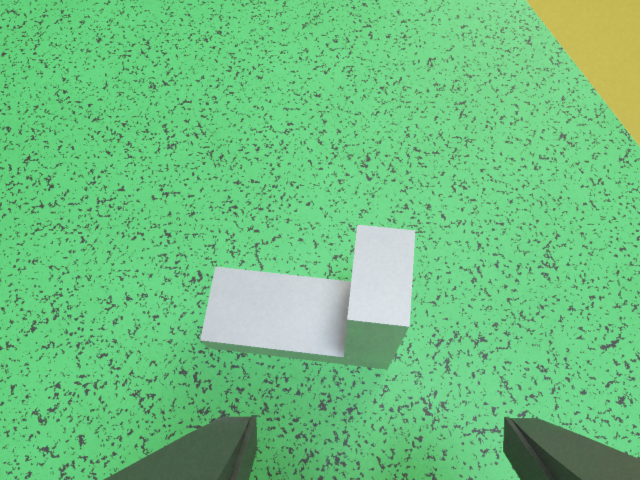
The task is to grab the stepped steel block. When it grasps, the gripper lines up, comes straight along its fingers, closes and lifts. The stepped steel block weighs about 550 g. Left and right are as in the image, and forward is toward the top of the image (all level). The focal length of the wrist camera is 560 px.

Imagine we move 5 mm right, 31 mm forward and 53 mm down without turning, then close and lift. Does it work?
No.
